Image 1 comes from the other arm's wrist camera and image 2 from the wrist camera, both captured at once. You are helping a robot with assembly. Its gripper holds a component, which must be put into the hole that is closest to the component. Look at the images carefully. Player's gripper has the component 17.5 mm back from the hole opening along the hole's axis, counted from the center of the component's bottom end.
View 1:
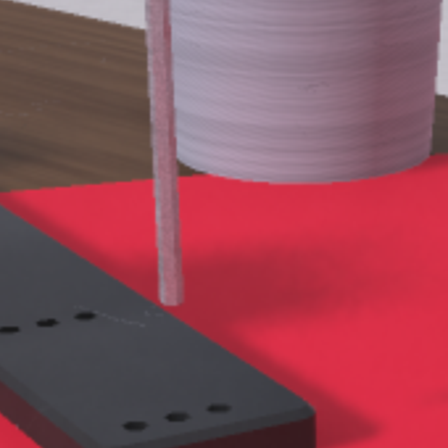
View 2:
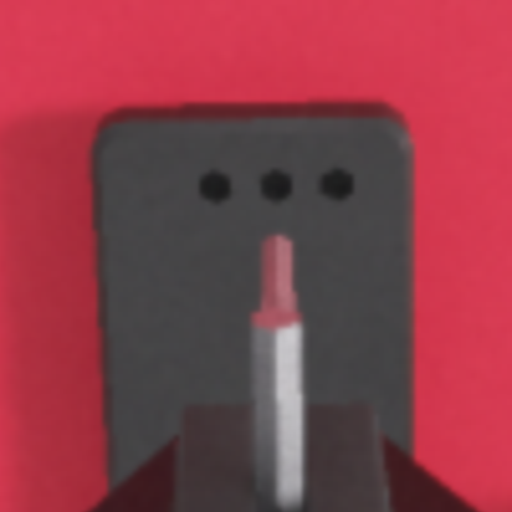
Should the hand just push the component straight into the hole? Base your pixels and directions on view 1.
Yes. It's lined up and straight, so push it straight in.
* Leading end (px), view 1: [172, 303]
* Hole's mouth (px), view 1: [177, 417]
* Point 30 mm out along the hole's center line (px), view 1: [167, 218]
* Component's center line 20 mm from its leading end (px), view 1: [165, 166]
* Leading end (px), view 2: [277, 248]
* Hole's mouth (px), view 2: [276, 186]
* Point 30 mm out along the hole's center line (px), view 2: [278, 300]
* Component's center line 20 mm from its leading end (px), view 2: [278, 335]
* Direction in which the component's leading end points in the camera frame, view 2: [0.06, -0.26, 0.96]
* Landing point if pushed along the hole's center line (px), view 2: [275, 186]
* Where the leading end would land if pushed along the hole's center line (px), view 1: [177, 416]
